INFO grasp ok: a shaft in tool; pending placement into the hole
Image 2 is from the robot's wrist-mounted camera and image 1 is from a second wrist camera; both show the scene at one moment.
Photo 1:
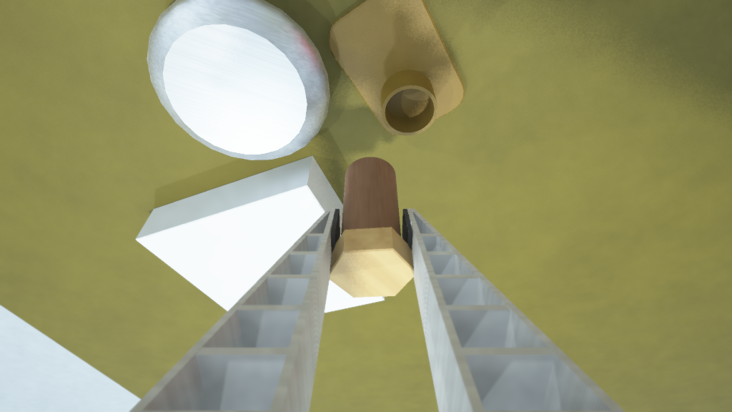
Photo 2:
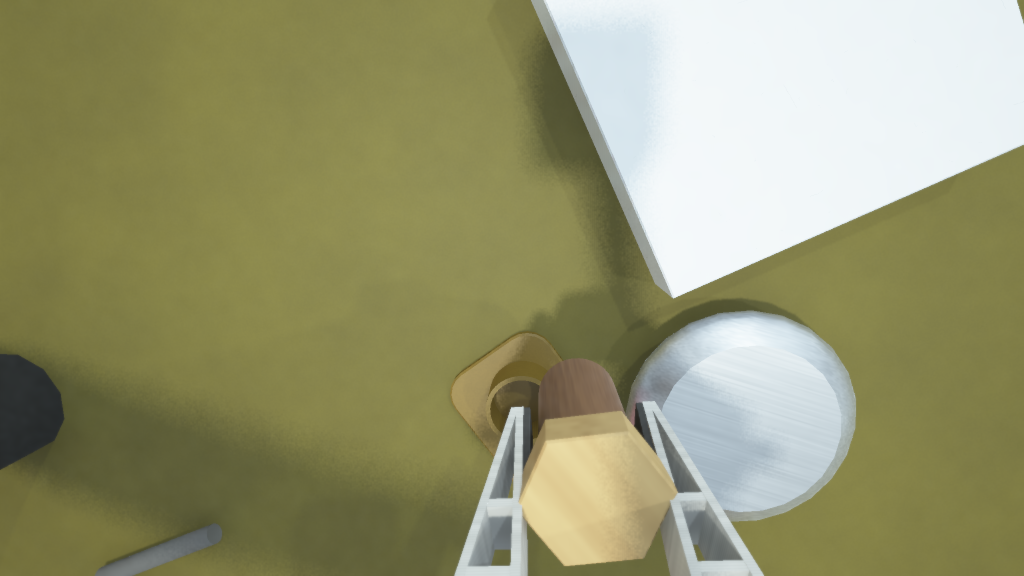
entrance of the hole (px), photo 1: (409, 111)
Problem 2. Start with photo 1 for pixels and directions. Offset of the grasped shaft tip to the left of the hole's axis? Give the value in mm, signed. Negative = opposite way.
+21.9
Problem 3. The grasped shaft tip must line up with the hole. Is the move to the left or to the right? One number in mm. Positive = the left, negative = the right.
-21.9
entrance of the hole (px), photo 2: (522, 410)
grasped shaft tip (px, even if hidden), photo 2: (576, 392)
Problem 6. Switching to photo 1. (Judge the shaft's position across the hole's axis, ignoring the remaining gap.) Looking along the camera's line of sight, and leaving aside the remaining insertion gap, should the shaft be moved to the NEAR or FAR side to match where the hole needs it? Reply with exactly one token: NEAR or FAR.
NEAR
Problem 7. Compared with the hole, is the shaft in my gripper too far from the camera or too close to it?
It's too far from the camera.
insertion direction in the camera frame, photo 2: [0.05, -0.19, 0.98]
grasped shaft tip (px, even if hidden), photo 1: (370, 174)
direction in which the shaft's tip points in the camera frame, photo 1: [0.00, -0.70, 0.72]
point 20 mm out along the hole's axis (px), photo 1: (413, 133)
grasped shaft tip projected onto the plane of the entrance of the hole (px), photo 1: (370, 142)
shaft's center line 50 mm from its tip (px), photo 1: (371, 256)
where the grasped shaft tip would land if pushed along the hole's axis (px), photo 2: (571, 363)
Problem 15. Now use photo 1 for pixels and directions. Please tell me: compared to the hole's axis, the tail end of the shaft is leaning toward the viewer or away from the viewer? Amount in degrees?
0°
